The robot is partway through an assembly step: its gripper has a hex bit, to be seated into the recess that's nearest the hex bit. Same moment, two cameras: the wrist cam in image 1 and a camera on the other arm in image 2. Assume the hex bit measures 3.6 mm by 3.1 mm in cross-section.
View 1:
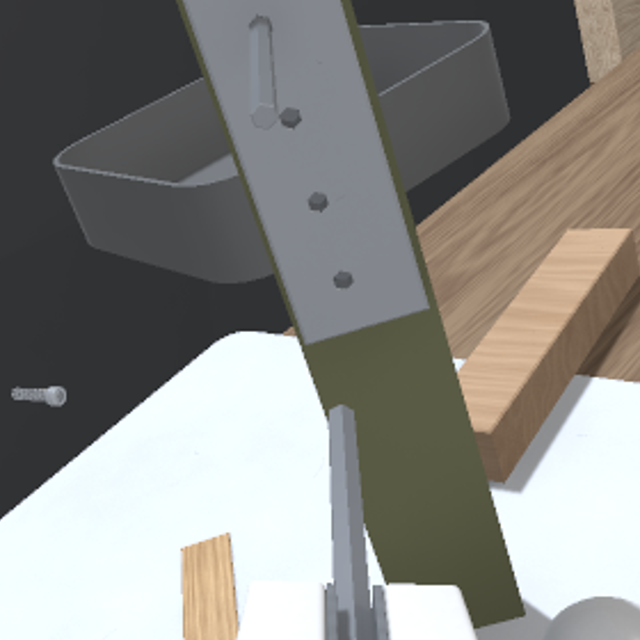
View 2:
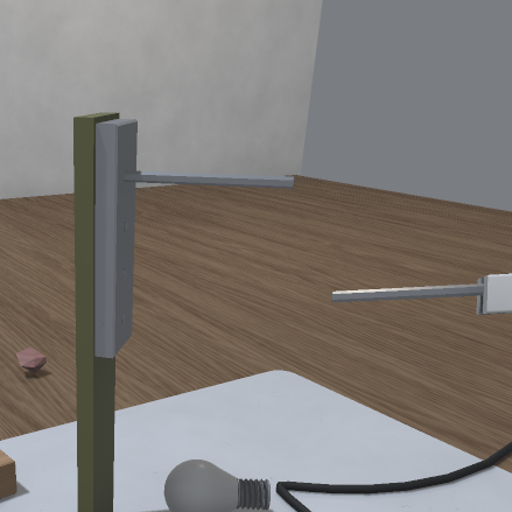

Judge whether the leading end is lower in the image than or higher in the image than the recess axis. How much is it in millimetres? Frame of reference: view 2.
1.9 mm lower
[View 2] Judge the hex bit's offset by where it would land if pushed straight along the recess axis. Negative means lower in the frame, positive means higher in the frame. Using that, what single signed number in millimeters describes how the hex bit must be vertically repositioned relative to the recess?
+1.9 mm
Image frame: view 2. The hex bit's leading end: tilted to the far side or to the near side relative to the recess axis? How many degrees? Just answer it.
3 deg to the far side
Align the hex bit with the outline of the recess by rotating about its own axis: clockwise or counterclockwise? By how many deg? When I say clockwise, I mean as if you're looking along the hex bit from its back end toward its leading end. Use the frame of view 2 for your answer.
19 deg counterclockwise
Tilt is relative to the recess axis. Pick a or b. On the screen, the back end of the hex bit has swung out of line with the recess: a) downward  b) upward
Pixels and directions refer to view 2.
b
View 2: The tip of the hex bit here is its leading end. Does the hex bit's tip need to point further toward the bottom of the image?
No
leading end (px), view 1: (341, 416)
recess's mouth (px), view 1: (318, 202)
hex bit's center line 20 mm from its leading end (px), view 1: (345, 493)
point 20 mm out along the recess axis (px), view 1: (324, 244)
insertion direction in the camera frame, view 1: [-0.03, -0.45, 0.89]
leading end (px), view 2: (332, 297)
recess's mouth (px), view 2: (124, 274)
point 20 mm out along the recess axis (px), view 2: (179, 278)
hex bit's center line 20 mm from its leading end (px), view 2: (399, 293)
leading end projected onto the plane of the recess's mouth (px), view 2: (122, 279)
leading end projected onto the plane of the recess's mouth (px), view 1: (312, 212)
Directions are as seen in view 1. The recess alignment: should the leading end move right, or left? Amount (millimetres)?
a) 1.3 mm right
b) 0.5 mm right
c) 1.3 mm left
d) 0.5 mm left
a
